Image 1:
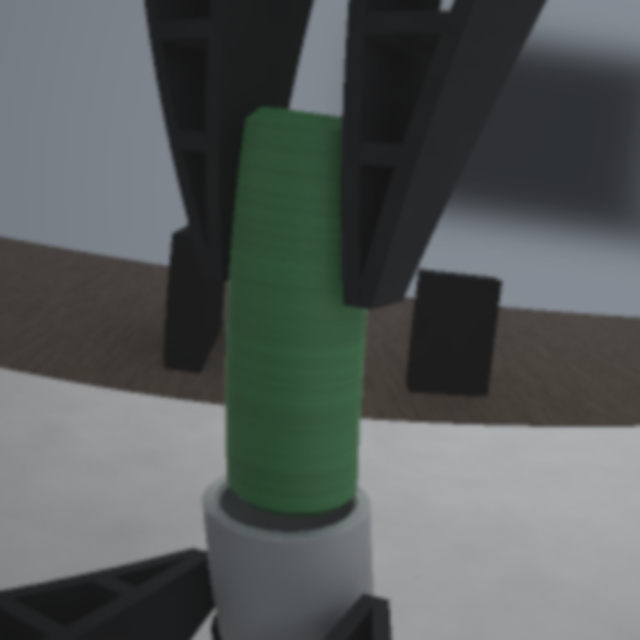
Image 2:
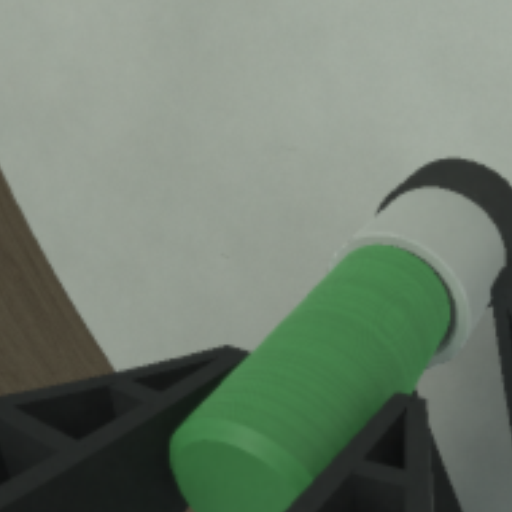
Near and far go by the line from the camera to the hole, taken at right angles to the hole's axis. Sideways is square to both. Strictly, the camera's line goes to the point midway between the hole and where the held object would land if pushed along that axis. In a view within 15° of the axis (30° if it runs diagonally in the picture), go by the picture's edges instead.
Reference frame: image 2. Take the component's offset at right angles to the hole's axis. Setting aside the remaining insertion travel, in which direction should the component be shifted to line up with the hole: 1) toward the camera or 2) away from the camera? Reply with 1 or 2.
2
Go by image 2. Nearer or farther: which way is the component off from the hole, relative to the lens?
Nearer
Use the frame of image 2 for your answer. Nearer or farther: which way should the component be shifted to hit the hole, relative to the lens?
Farther
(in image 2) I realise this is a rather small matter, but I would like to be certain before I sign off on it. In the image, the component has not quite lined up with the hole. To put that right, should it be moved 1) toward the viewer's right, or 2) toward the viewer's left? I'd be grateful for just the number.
1
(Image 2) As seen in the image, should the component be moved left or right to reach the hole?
Right
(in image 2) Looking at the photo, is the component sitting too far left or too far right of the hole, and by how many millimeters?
Too far left, 1.1 mm
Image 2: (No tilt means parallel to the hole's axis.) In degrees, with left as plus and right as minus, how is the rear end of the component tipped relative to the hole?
-2°
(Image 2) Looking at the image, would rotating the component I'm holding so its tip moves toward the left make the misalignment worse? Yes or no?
Yes
